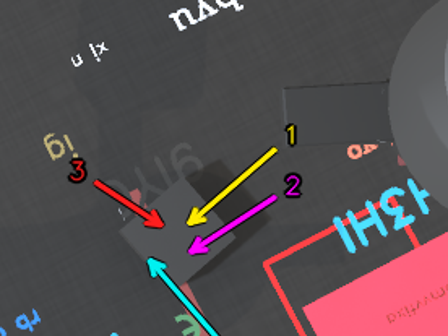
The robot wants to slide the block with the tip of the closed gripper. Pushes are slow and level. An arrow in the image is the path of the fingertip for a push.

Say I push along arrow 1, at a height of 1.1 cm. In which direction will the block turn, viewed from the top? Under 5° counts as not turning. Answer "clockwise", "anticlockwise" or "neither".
neither
